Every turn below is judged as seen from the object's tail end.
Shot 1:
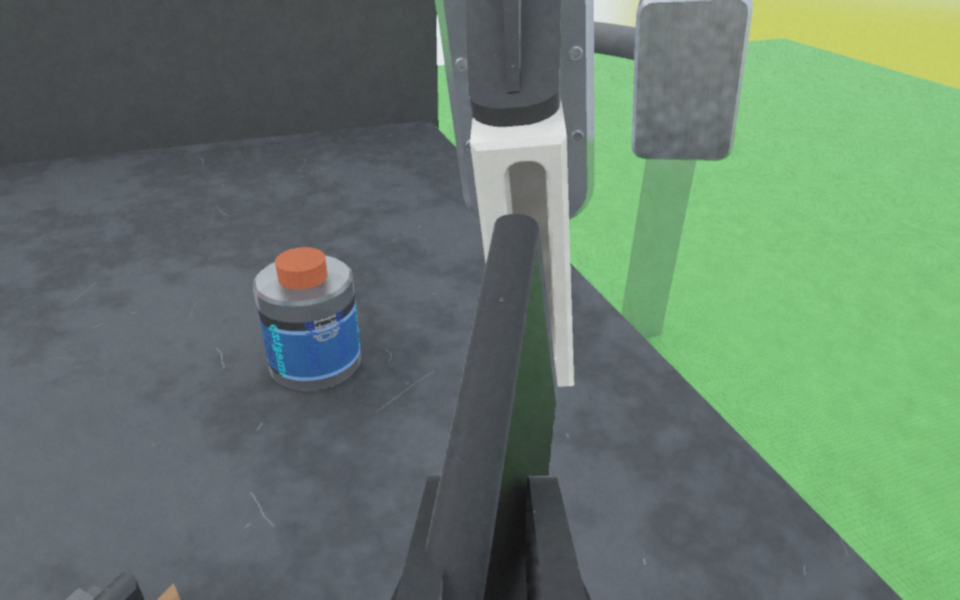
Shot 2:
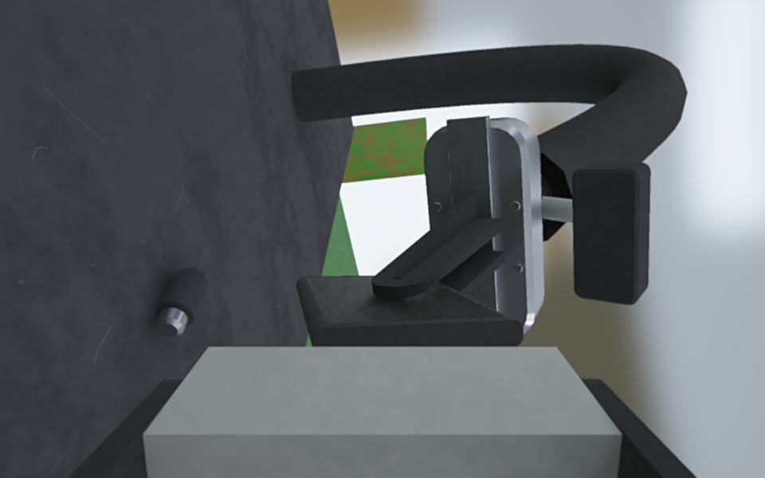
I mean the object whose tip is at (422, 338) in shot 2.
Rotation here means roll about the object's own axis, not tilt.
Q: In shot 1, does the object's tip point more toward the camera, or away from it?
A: Away

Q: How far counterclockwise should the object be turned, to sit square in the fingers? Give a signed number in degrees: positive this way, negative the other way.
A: -8.2

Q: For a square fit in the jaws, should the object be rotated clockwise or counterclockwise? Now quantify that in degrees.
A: 8.2° clockwise
